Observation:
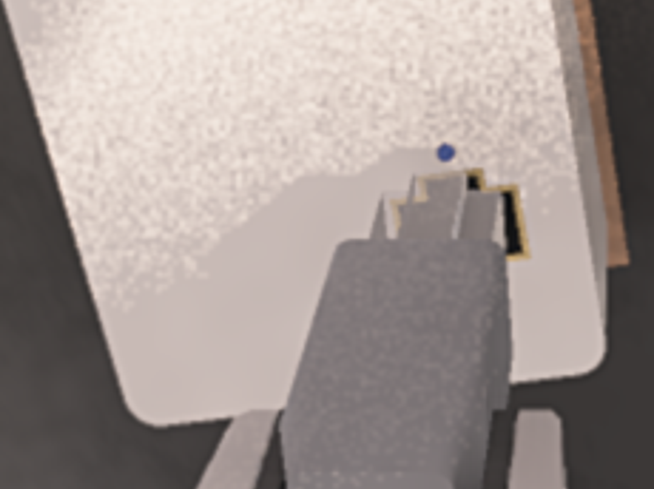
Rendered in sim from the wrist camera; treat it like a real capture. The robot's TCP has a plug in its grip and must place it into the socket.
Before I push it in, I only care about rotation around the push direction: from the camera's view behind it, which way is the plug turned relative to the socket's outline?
Clockwise

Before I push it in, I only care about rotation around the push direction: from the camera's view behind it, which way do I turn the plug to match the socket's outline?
Counterclockwise

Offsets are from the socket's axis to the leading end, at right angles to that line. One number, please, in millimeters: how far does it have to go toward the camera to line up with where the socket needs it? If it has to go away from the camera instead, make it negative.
-5 mm

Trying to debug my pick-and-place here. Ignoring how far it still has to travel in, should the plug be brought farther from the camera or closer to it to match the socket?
Farther

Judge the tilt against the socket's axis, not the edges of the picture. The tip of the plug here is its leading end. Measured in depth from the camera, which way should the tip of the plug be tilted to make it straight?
Away from the camera

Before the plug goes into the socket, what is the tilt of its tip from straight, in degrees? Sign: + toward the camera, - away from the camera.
+9°

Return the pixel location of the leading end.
(444, 218)

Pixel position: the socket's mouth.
(461, 229)

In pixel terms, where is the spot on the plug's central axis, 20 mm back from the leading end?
(419, 334)

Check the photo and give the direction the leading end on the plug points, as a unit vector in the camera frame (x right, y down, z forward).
[0.03, -0.58, 0.81]

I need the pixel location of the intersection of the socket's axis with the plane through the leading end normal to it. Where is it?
(452, 264)

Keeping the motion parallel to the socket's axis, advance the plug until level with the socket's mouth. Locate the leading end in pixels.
(453, 185)
